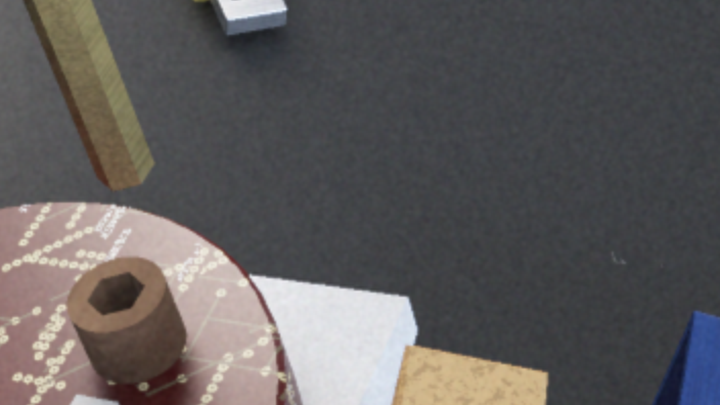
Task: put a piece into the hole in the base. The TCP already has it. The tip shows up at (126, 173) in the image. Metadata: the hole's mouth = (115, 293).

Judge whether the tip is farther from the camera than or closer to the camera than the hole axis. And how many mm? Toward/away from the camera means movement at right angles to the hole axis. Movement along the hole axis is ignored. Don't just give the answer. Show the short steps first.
Tip at (126, 173), hole at (115, 293)
Gap along the axis ≈ 16.8 mm
Pushed straight in, it lands at (163, 265)
Its miss has a component of 7.4 px farther from the camera
Scale that way ≈ 4.99 px/mm
Offset = 7.4 / 4.99 = 1.5 mm
So: 1.5 mm farther
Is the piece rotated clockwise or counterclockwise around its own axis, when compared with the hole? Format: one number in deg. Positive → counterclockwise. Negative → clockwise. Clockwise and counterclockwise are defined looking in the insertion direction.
-1
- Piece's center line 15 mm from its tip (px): (90, 83)
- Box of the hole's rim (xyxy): [88, 272, 143, 314]
